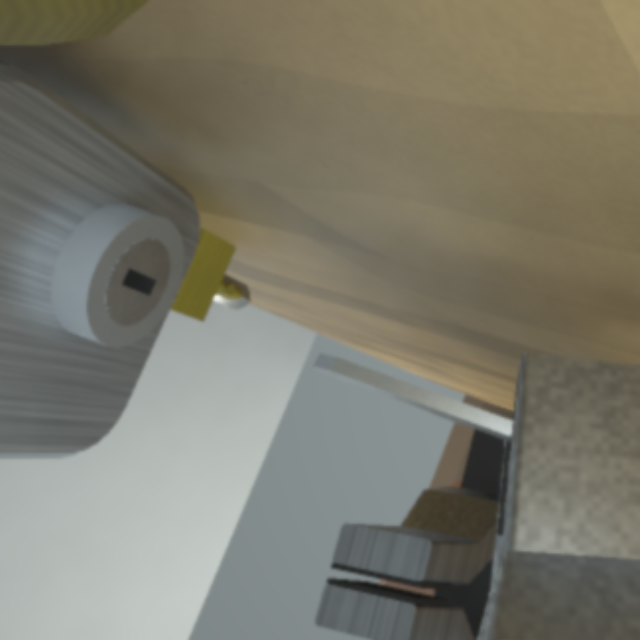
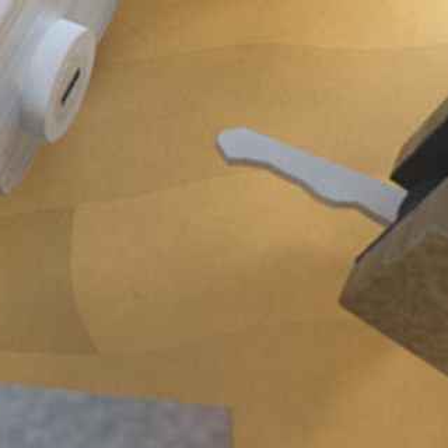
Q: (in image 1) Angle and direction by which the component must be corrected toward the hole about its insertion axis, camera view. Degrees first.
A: 7° counterclockwise

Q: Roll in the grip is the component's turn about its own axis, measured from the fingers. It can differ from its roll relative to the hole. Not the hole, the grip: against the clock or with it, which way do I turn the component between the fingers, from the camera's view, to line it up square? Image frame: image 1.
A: with

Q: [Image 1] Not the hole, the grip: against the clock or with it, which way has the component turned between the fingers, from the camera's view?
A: against

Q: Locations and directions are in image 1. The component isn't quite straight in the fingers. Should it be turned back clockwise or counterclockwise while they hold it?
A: It should be turned back clockwise, 10 degrees.

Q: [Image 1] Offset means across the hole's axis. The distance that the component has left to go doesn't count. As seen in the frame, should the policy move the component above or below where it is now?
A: Above
